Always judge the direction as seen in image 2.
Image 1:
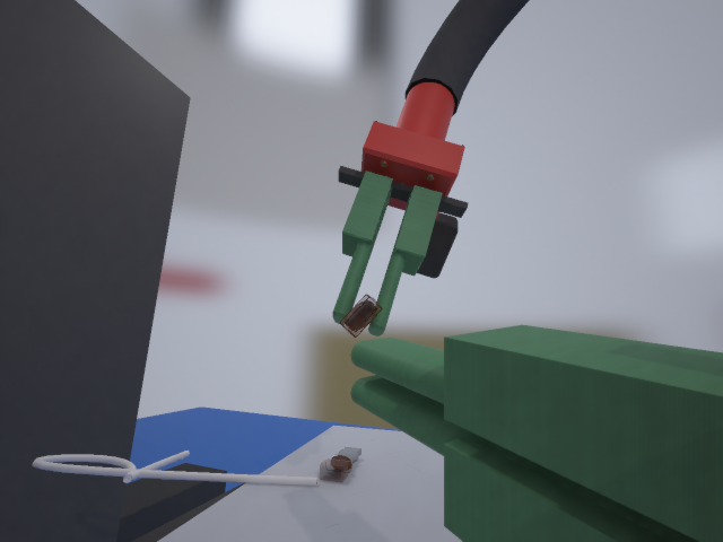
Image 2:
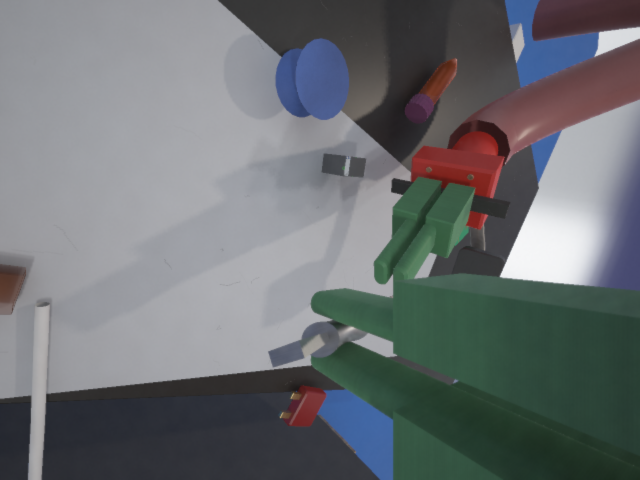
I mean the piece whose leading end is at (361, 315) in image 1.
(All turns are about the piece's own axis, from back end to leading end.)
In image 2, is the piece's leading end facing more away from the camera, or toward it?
away
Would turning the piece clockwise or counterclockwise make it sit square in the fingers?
clockwise
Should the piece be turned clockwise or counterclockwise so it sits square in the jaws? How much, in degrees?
26° clockwise
